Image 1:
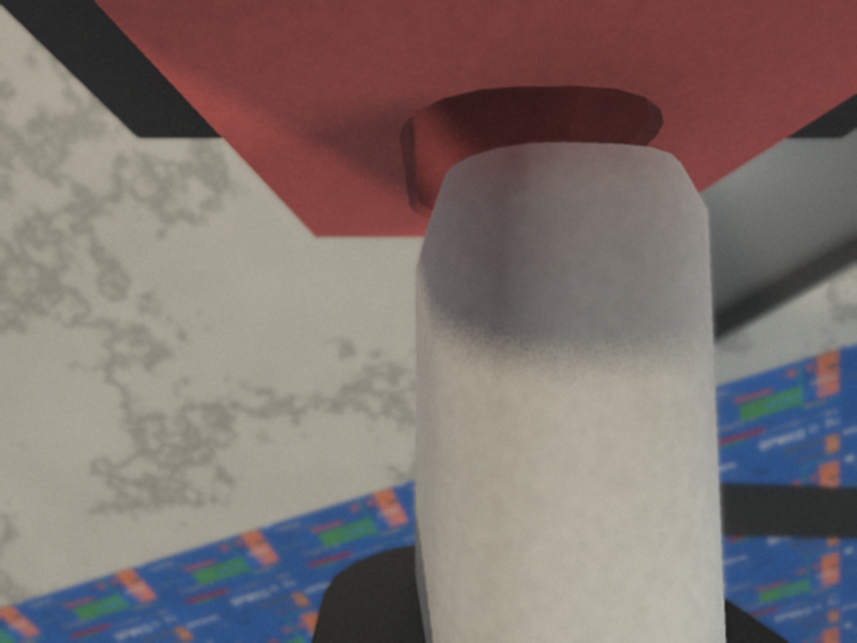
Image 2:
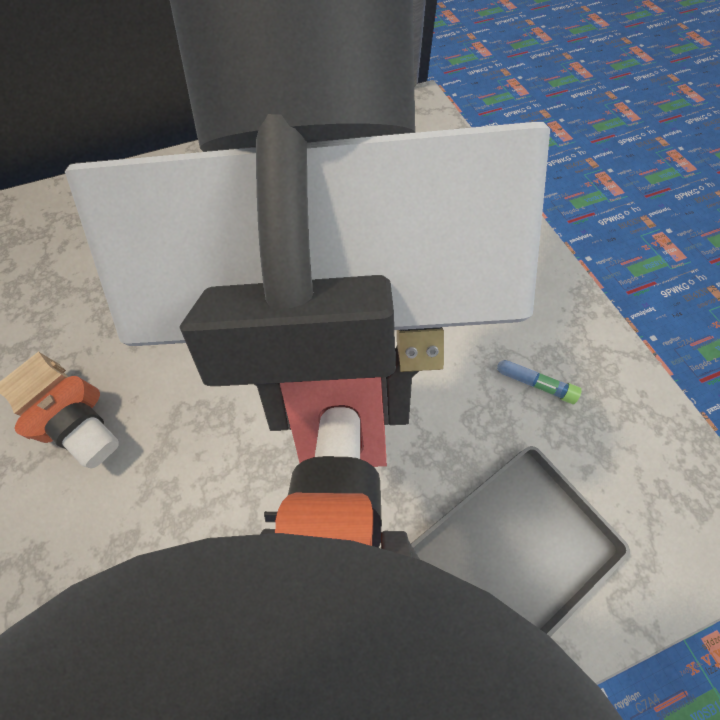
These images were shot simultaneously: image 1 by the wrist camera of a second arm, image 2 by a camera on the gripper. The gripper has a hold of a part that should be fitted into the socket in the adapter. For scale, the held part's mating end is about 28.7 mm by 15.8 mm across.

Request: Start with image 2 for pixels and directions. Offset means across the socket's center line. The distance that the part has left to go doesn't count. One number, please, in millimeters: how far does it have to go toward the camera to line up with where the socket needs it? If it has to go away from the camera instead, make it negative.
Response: -4.8 mm
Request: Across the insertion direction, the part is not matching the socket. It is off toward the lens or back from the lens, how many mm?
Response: Toward the lens, 4.8 mm.
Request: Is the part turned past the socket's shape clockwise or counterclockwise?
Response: clockwise
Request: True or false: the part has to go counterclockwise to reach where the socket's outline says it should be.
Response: True.
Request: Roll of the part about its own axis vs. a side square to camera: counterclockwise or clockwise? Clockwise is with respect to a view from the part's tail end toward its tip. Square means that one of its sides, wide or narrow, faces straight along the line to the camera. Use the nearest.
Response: Counterclockwise
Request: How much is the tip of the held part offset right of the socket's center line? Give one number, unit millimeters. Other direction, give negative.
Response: -0.3
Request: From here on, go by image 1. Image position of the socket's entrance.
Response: (510, 177)
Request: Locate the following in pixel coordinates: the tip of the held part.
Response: (527, 211)
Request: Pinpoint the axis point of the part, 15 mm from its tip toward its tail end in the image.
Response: (530, 413)
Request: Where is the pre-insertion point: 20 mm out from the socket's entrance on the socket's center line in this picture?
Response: (513, 417)
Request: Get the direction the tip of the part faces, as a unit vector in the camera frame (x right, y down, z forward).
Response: [0.00, -1.00, 0.07]
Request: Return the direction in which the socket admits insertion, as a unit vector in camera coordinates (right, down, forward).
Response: [0.00, -1.00, 0.07]
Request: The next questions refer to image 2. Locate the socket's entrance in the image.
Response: (341, 433)
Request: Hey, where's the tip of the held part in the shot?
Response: (341, 431)
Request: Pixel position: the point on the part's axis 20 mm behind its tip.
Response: (337, 469)
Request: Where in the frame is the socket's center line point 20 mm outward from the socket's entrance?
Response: (338, 469)
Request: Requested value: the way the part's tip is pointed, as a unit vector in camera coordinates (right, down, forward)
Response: [0.02, -0.55, 0.84]
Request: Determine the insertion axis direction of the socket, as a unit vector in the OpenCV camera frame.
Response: [0.02, -0.55, 0.84]
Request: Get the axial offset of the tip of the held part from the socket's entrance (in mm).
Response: 4.2
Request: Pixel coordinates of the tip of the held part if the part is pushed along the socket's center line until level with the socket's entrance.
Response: (341, 424)
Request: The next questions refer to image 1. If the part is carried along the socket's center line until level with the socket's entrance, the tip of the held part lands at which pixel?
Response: (526, 156)
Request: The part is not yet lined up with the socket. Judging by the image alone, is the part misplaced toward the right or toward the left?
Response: Toward the right
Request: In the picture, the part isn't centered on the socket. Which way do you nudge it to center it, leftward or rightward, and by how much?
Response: Leftward, 1.3 mm
